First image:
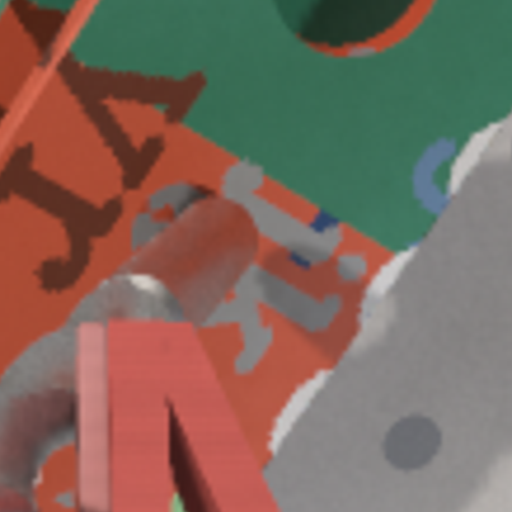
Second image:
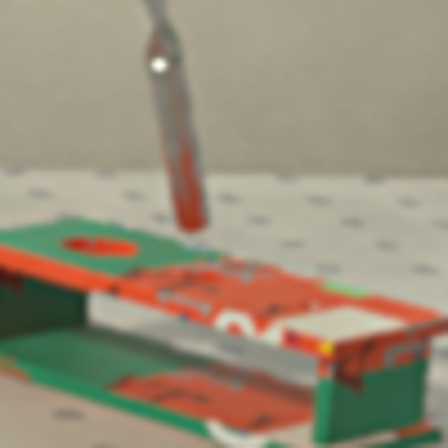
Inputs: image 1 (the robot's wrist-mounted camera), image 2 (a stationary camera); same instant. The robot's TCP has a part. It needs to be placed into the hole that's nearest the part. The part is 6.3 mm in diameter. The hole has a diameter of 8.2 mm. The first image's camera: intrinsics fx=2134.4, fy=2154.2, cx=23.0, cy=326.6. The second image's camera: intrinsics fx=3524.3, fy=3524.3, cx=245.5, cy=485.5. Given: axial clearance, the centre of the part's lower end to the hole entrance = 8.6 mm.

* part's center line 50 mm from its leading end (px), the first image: [78, 382]
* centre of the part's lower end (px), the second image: [194, 225]
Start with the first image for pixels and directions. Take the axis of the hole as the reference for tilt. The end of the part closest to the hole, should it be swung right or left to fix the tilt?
It should be swung left.
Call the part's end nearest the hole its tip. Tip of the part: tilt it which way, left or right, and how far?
24° to the left
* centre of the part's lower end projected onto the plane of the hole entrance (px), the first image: [189, 201]
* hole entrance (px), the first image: [181, 232]
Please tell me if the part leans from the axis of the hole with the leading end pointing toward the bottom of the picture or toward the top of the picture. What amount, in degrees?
down, 10 degrees
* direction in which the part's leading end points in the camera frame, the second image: [0.14, 0.77, 0.62]
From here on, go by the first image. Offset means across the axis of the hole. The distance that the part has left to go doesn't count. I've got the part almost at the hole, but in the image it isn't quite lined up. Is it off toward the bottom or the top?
top
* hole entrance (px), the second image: [203, 275]
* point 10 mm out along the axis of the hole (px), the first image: [214, 276]
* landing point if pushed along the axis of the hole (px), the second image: [190, 273]
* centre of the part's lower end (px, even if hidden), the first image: [217, 238]
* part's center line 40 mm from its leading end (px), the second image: [159, 29]
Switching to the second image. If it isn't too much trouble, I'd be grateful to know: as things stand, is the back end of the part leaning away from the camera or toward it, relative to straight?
Toward
